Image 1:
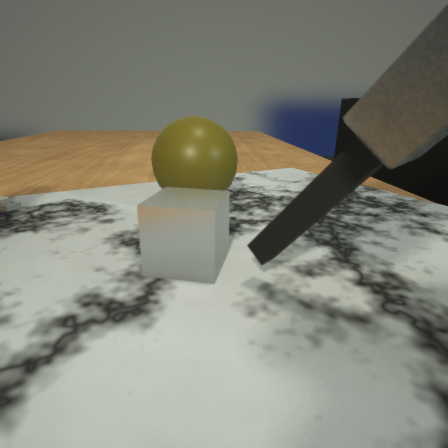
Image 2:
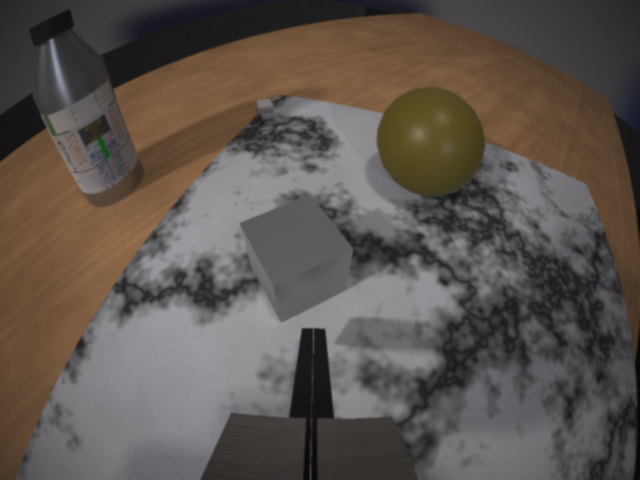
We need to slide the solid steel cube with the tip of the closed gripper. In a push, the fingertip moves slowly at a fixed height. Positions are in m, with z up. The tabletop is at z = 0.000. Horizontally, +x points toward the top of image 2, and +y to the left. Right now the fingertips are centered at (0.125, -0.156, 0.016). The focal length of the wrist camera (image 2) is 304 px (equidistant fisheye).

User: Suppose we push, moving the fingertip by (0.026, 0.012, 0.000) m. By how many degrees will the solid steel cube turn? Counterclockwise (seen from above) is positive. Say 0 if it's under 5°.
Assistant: -18

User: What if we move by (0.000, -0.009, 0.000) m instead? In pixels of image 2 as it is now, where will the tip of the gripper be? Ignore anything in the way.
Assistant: (333, 339)

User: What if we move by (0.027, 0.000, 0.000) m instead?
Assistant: (313, 285)
